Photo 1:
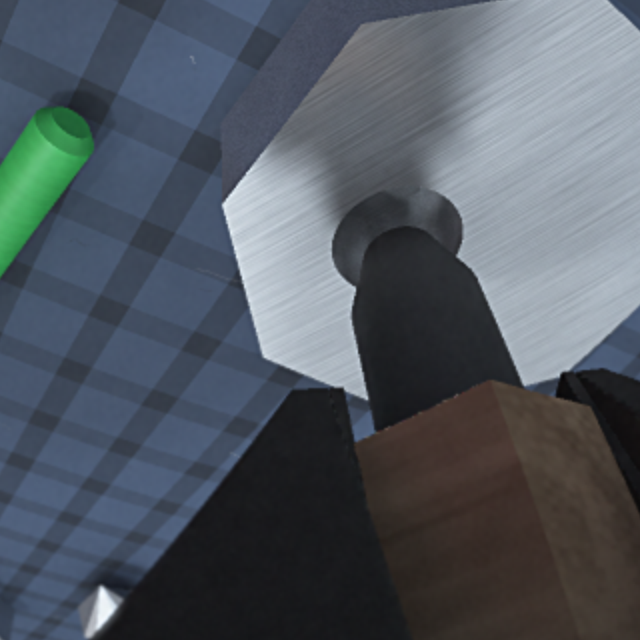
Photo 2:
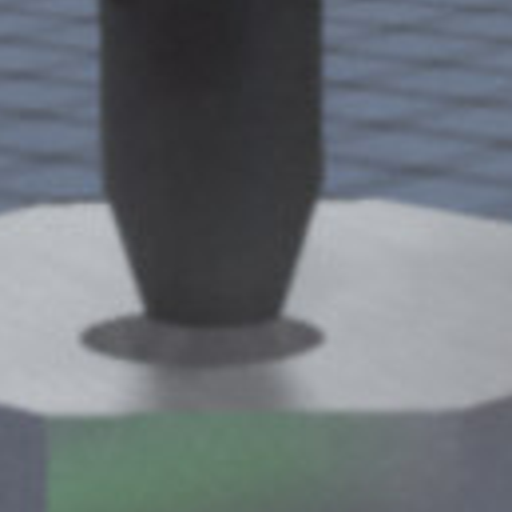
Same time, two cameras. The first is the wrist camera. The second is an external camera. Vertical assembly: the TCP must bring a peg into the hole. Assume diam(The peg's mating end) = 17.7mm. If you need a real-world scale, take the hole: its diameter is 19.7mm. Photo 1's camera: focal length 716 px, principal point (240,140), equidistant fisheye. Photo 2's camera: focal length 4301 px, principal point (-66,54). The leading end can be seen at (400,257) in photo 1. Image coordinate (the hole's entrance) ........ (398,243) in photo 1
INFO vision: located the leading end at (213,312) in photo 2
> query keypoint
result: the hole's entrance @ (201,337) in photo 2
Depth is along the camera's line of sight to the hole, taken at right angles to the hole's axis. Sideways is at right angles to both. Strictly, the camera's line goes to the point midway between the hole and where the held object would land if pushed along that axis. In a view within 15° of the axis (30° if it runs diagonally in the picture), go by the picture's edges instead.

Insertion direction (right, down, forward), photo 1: [-0.03, -0.49, 0.87]
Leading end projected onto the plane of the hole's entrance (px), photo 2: (213,337)
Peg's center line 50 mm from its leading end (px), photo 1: (497,574)

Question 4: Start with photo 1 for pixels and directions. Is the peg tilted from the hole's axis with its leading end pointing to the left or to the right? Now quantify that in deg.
0°
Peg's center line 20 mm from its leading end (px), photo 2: (211,63)
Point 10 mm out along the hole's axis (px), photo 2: (200,213)
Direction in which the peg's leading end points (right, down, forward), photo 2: [0.02, 0.98, 0.17]
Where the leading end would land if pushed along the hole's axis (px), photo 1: (397,248)

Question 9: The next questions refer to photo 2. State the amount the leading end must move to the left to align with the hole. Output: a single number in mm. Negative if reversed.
1.0
